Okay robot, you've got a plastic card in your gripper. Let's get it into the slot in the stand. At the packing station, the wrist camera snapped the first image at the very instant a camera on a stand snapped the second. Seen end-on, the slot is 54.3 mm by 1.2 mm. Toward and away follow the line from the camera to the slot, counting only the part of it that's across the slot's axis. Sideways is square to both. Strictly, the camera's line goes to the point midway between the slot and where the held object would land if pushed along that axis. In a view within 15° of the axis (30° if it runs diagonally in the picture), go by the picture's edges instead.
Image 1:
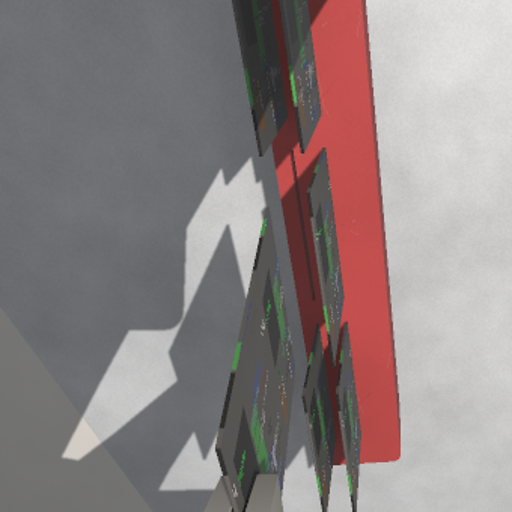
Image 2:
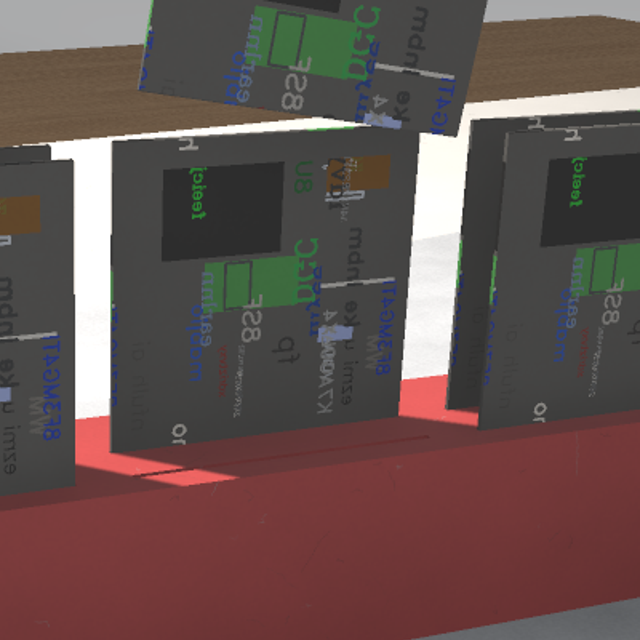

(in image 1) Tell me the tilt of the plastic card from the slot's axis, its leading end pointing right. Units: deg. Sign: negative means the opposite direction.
-5
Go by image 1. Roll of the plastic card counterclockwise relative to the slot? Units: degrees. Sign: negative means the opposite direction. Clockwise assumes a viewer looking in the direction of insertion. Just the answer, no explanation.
-3
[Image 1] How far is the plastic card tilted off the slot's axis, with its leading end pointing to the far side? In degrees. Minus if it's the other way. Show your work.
Leading end at (282, 295)
50 mm back along its center line: (264, 416)
If it were straight, that would be at (252, 387)
The difference has a component of 26.5 px to the far side
At about 3.62 px/mm, that's 26.5 / 3.62 = 7.3 mm
Its tail end leans asin(7.3 / 50) = 8° that way, so its leading end points to the near side
Final answer: -8
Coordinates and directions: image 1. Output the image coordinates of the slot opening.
(303, 229)
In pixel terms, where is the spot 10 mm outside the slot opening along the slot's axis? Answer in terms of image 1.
(300, 239)
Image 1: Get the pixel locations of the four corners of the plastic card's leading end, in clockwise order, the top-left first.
(266, 212), (270, 211), (295, 364), (292, 364)
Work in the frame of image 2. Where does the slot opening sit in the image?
(286, 455)
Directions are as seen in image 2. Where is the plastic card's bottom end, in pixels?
(303, 115)
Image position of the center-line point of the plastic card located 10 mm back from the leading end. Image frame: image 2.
(315, 48)
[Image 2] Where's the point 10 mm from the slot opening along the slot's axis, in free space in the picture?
(288, 399)
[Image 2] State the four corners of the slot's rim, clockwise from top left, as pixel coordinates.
(137, 474), (421, 435), (425, 438), (140, 477)
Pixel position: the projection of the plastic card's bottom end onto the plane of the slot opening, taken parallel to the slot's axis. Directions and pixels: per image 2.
(286, 455)
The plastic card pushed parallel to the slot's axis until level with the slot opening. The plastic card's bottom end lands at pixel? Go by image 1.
(303, 229)
